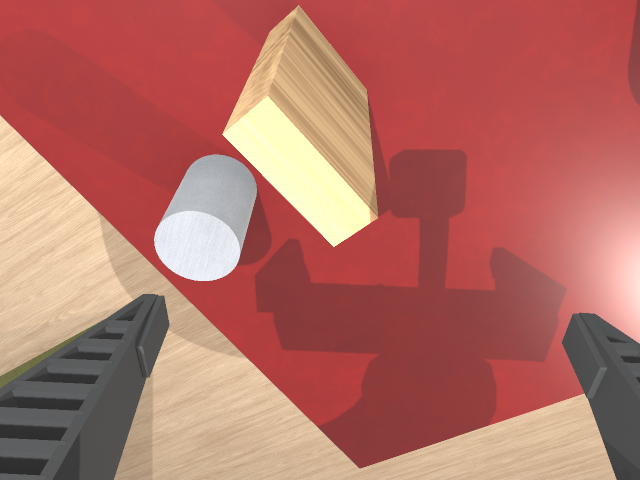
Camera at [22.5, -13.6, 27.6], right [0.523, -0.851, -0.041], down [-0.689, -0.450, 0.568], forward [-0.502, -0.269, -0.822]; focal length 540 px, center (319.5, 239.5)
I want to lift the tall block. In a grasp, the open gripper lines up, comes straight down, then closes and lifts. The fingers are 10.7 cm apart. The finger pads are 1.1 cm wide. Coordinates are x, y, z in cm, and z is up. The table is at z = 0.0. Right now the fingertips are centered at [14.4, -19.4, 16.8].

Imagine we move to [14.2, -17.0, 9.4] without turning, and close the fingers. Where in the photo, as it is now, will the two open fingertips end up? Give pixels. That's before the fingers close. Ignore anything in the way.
[158, 152] and [446, 163]

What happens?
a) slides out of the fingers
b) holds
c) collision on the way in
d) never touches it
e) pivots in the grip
b

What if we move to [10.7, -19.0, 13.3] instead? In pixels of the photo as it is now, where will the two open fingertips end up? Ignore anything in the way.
[143, 304] and [443, 317]

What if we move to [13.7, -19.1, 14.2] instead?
[171, 263] and [513, 277]

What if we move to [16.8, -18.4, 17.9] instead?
[152, 259] and [627, 279]

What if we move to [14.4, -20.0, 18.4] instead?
[172, 361] and [605, 381]

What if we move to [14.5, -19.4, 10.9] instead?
[213, 196] and [513, 208]

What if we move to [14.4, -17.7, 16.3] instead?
[113, 271] and [513, 288]

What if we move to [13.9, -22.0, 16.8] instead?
[243, 359] and [618, 376]
